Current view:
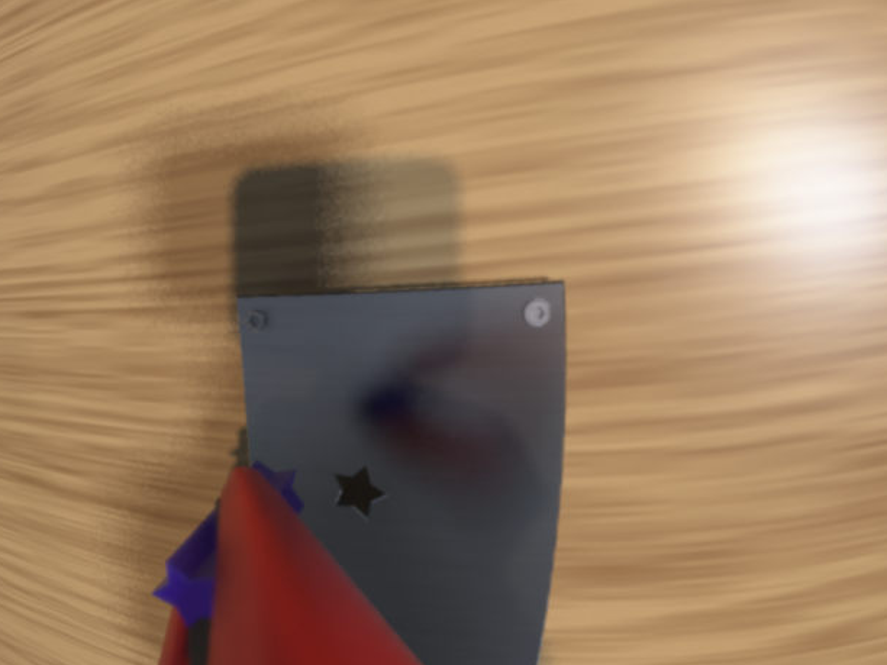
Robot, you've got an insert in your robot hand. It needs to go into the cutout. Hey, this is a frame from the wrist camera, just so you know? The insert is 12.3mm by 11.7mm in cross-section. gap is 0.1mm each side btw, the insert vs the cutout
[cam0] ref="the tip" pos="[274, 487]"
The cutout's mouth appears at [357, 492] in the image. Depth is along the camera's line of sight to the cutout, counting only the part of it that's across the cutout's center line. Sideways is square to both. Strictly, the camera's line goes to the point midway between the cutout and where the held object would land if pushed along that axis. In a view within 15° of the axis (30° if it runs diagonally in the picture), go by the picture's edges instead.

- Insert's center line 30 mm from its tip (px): [202, 580]
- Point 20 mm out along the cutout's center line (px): [320, 532]
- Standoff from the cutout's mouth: 25.5 mm
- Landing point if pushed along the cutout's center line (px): [328, 442]
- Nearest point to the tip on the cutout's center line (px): [308, 545]

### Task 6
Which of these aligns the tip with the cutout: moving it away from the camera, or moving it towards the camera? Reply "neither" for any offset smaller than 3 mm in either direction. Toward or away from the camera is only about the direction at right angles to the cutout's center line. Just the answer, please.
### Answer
Away

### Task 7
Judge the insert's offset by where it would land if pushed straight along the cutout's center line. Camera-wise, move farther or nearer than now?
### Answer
Farther

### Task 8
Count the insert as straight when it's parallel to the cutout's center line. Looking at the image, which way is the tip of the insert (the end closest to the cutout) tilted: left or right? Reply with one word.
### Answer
left

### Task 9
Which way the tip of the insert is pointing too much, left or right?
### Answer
It points too much to the left.
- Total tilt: 9 deg
